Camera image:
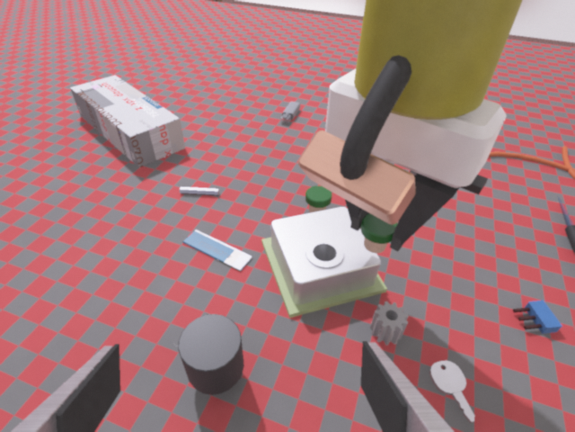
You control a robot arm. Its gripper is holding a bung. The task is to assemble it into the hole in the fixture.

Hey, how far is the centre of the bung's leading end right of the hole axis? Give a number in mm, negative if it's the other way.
39.2
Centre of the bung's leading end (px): (374, 245)
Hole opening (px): (324, 252)
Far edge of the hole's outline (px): (326, 243)
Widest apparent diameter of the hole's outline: 24 px
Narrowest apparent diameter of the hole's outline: 18 px
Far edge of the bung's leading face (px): (375, 237)
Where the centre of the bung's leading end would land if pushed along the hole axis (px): (372, 255)
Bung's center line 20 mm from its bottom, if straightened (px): (379, 227)
